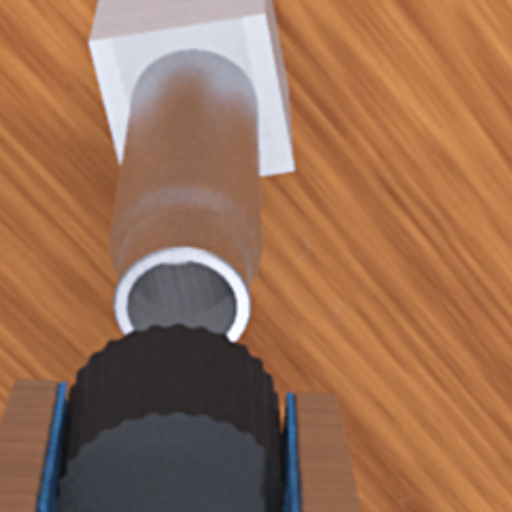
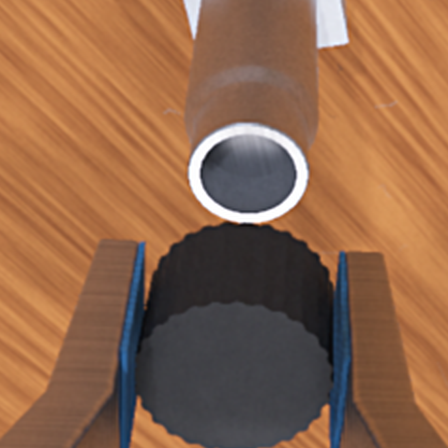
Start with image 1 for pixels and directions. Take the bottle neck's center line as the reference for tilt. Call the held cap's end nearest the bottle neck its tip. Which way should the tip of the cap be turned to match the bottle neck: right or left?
Right
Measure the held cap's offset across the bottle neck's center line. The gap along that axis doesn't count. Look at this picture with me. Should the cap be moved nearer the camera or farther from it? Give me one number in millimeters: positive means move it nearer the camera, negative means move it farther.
-1.8 mm
